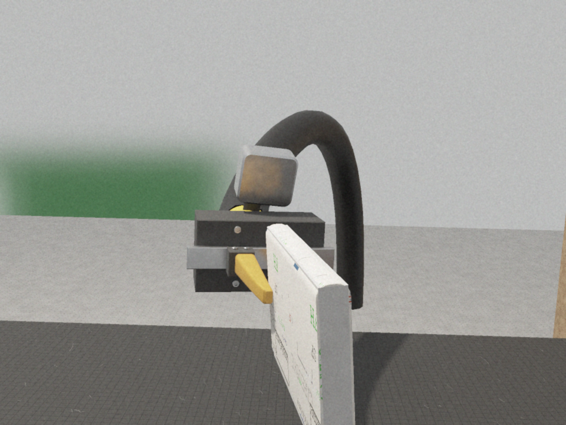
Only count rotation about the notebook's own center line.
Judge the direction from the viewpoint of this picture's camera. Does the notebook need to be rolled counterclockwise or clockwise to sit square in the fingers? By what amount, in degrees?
Clockwise, 5°
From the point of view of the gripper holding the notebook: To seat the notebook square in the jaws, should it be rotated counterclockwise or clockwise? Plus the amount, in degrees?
Counterclockwise, 5°
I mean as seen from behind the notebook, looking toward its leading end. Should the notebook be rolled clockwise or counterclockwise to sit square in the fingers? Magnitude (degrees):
Counterclockwise, 5°
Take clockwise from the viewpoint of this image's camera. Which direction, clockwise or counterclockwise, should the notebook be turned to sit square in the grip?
Clockwise
